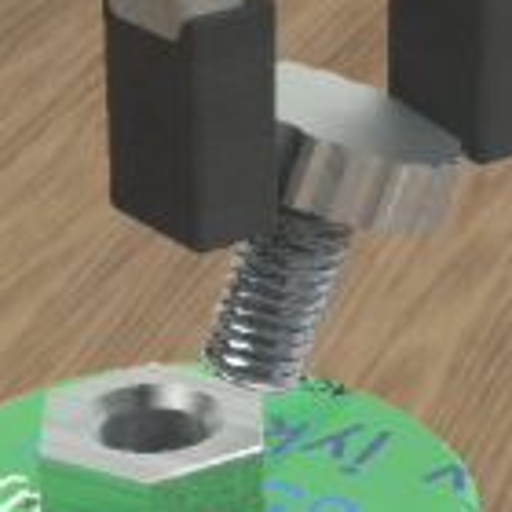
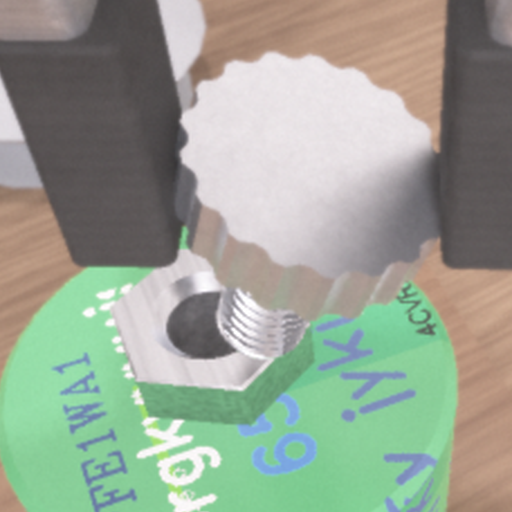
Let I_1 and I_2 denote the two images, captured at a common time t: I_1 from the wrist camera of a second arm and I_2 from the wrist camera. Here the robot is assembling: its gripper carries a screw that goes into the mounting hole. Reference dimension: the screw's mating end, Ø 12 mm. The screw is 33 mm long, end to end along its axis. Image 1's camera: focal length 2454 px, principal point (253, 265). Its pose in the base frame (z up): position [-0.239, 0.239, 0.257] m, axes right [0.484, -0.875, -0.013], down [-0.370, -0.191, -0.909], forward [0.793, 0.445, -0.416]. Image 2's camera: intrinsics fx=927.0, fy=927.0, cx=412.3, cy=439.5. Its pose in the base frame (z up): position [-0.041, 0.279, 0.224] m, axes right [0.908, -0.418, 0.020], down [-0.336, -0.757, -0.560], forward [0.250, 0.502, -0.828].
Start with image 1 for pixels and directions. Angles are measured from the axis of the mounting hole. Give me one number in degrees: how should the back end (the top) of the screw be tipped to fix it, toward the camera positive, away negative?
+4°

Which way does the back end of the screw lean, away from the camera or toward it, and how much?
Away from the camera, 4 degrees.

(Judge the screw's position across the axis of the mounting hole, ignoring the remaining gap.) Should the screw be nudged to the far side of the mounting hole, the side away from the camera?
Yes

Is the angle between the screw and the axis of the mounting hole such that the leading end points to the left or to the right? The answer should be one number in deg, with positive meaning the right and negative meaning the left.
-20

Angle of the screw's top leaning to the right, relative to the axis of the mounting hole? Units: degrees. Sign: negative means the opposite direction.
20
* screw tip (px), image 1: (246, 370)
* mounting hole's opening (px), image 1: (151, 417)
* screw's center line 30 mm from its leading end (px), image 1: (335, 131)
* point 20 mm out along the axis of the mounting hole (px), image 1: (146, 258)
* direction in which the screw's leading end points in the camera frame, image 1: [-0.33, 0.89, 0.32]
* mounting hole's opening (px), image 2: (208, 313)
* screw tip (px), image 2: (259, 322)
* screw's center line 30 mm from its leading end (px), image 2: (315, 176)
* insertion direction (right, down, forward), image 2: [-0.02, 0.56, 0.83]
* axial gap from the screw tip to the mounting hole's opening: 6 mm
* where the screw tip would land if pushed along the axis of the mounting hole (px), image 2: (264, 351)
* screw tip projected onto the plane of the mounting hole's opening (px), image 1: (246, 418)

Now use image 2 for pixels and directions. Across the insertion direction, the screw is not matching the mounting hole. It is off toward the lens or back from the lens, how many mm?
Toward the lens, 9 mm.

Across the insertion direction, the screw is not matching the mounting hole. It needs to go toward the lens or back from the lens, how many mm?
Back from the lens, 9 mm.

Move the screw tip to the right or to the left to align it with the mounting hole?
left
